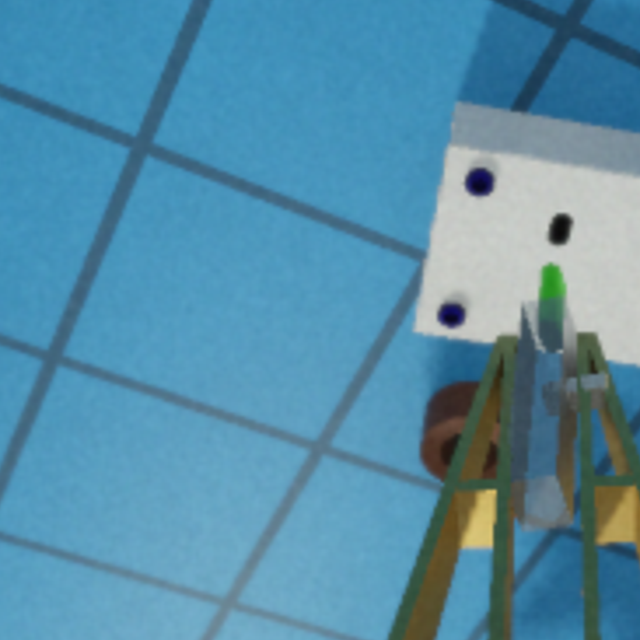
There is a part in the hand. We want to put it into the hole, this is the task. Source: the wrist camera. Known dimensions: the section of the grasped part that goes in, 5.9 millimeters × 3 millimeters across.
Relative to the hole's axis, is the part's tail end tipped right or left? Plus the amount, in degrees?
2 deg left

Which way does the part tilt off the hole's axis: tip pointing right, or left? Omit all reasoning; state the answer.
Right

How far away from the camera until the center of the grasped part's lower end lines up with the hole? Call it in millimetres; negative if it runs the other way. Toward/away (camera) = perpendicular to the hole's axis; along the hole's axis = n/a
1.4

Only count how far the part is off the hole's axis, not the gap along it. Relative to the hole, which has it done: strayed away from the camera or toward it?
toward

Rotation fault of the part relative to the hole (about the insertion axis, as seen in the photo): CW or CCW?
CCW

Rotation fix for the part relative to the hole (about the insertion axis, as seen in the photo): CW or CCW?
CW

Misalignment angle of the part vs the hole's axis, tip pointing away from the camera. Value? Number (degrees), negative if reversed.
1
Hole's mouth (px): (560, 229)
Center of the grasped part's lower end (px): (553, 278)
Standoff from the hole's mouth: 13.4 mm
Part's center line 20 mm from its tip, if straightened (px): (553, 378)
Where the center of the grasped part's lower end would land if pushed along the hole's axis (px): (554, 222)
